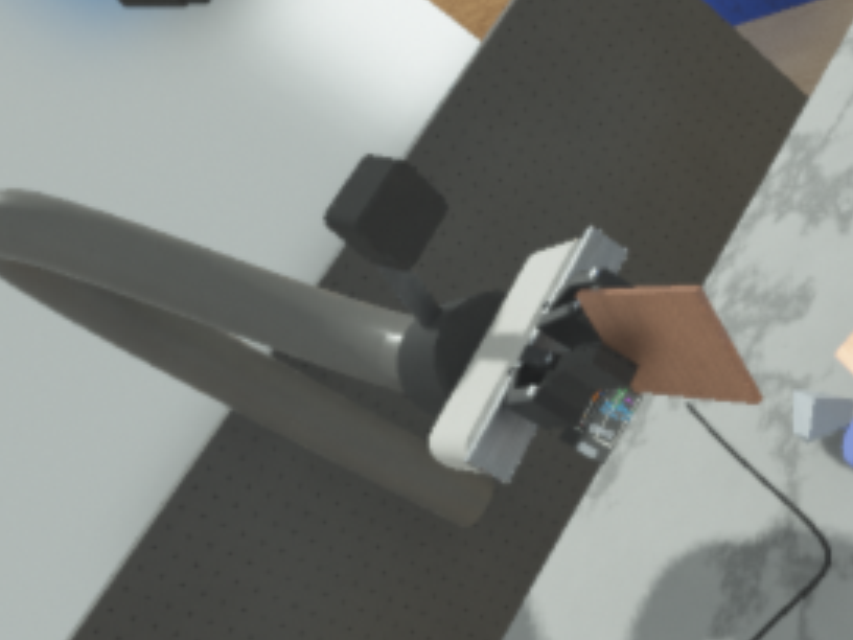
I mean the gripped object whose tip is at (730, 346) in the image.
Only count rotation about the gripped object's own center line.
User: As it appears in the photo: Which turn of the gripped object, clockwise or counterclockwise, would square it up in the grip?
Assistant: Counterclockwise
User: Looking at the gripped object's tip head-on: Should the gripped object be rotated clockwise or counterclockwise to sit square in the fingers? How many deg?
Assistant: Counterclockwise, 23.0 degrees
